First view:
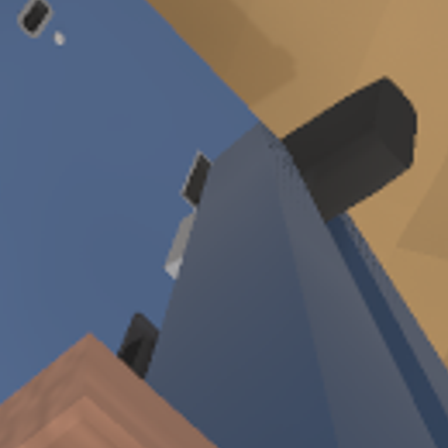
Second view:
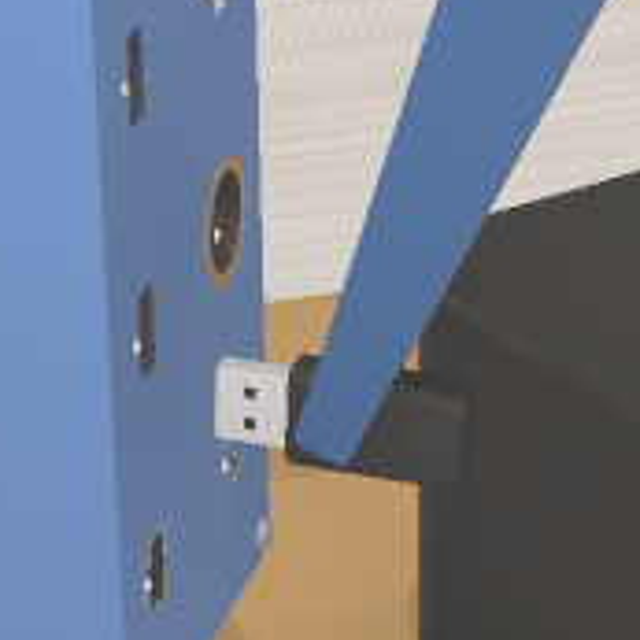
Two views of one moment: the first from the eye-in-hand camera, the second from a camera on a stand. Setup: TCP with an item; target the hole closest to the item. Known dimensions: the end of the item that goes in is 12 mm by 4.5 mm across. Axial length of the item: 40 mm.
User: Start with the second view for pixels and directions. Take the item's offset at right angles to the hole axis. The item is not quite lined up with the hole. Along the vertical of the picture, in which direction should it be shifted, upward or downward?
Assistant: Upward
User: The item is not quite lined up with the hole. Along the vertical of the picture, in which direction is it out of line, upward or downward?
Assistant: Downward
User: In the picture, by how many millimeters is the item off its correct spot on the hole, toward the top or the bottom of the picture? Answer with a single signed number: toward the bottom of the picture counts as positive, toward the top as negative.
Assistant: +8.6 mm
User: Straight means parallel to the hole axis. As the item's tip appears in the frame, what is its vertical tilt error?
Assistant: Tip tilted up
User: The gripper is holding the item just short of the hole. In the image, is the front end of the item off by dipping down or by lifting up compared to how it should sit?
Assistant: up
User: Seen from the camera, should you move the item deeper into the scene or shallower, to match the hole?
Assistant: Shallower
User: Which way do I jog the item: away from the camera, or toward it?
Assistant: toward
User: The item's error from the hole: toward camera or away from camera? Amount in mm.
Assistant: Away from camera, 10.1 mm.
